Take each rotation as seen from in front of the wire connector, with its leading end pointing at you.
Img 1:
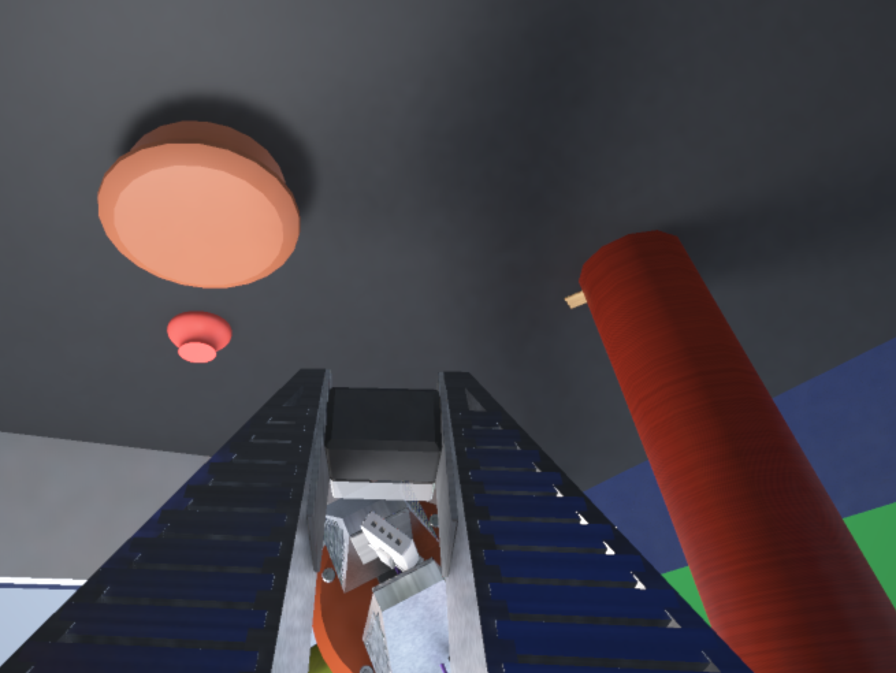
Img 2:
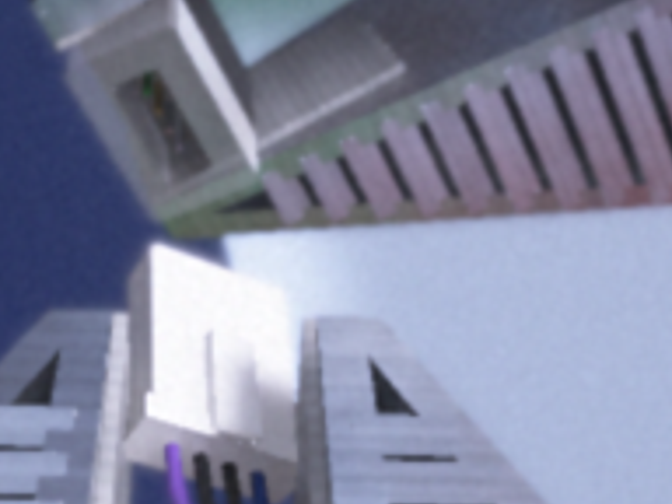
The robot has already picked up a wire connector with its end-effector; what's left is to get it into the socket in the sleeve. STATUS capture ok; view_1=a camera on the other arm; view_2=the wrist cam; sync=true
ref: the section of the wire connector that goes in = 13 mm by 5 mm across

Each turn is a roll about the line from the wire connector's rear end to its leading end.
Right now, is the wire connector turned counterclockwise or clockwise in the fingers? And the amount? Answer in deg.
28 degrees counterclockwise
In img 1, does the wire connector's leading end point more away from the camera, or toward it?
toward
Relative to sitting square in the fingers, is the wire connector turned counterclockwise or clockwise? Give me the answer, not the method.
counterclockwise
